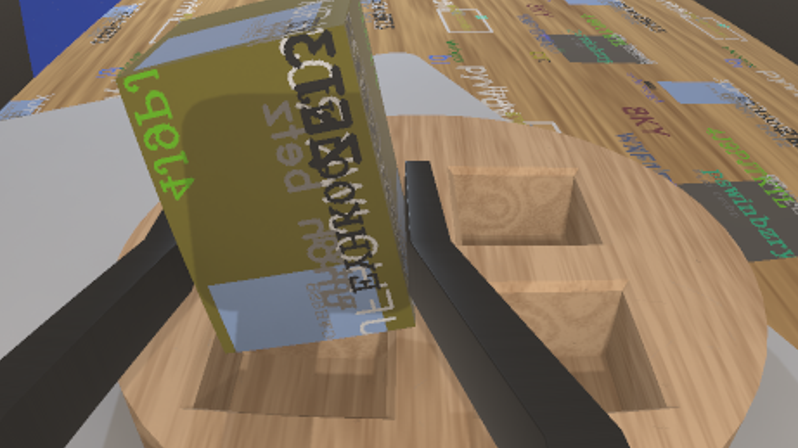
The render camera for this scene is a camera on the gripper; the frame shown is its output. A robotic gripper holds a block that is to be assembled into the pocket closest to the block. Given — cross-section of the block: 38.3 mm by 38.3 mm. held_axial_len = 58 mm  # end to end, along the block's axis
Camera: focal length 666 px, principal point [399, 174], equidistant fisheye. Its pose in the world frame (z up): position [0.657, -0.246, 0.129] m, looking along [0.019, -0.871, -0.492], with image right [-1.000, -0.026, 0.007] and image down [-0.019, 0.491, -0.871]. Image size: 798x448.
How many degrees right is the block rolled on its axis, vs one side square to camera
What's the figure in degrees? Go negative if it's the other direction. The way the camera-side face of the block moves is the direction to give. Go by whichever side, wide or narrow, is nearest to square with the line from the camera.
-15
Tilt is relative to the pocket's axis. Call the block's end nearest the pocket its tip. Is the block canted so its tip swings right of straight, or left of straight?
Right
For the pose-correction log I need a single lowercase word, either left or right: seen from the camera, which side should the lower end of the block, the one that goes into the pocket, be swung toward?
left
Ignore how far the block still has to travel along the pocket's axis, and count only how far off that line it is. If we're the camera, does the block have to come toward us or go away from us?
toward us
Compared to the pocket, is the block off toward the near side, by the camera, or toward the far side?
Toward the far side, 4.1 mm.
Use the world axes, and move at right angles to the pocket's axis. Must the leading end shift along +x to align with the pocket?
yes
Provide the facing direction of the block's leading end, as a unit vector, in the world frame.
[-0.20, 0.04, -0.98]
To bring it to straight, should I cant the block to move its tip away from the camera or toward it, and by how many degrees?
Tip away from the camera, 4°
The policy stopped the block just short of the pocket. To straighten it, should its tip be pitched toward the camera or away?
Its tip should be pitched away from the camera.
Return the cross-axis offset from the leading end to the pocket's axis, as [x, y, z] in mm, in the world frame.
[6.2, 5.4, 0.0]
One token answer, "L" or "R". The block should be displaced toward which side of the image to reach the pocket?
L
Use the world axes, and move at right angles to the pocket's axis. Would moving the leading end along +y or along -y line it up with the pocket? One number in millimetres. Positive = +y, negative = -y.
5.4
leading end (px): [324, 283]
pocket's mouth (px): [297, 340]
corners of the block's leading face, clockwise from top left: [256, 249], [409, 222], [415, 327], [225, 353]
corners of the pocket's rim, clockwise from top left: [229, 282], [389, 286], [385, 411], [190, 401]
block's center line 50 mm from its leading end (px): [259, 64]
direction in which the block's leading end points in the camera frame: [0.19, 0.87, 0.45]
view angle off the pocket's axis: 47°
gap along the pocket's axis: 12.3 mm
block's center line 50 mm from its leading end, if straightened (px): [311, 62]
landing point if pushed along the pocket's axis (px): [328, 325]
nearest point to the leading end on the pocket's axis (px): [292, 298]
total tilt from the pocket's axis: 12°
